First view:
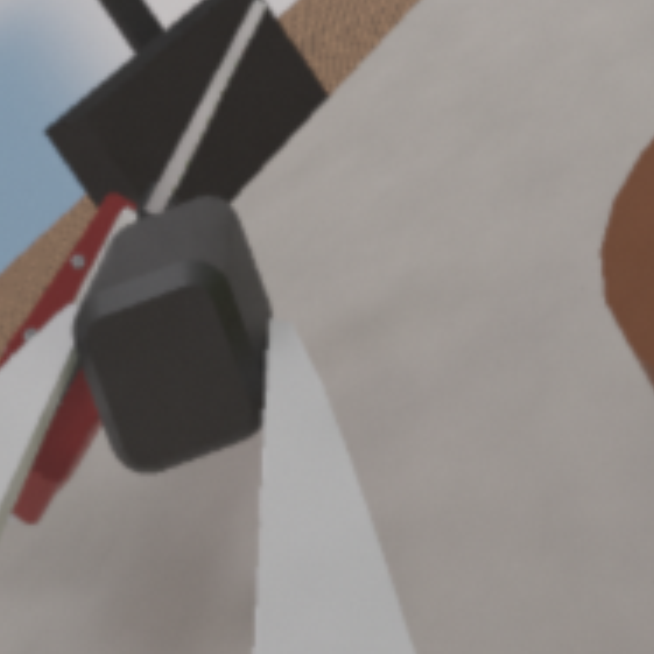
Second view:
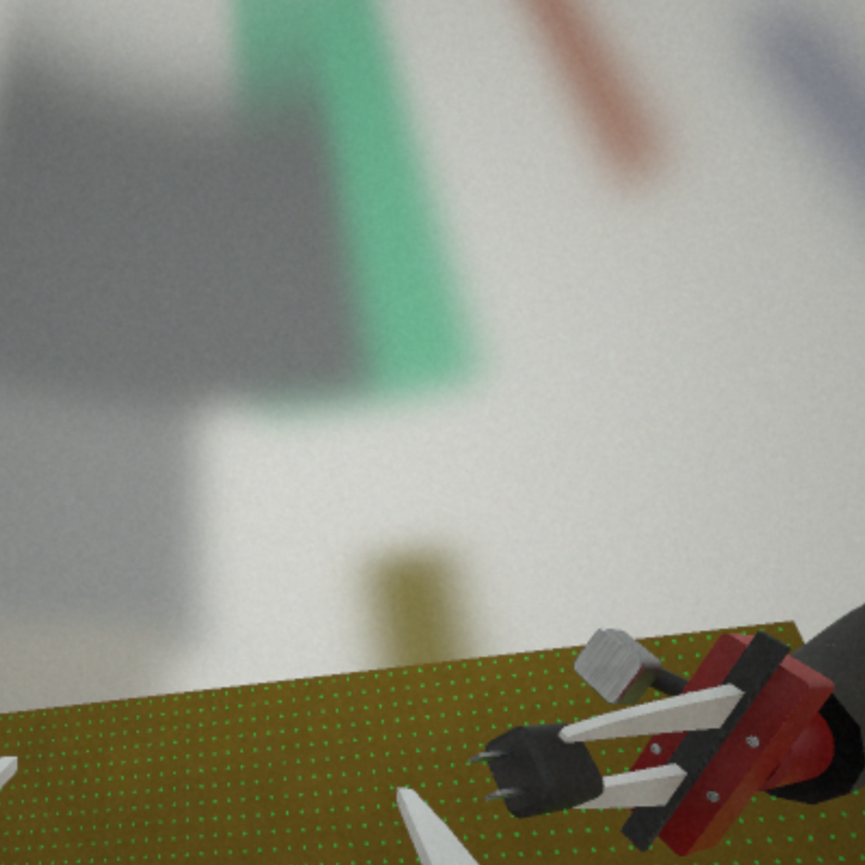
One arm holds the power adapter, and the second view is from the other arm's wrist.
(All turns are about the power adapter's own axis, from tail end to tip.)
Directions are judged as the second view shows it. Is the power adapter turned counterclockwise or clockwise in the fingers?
clockwise

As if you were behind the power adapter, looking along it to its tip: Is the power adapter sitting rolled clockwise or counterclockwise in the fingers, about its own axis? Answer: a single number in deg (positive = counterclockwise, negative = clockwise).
25
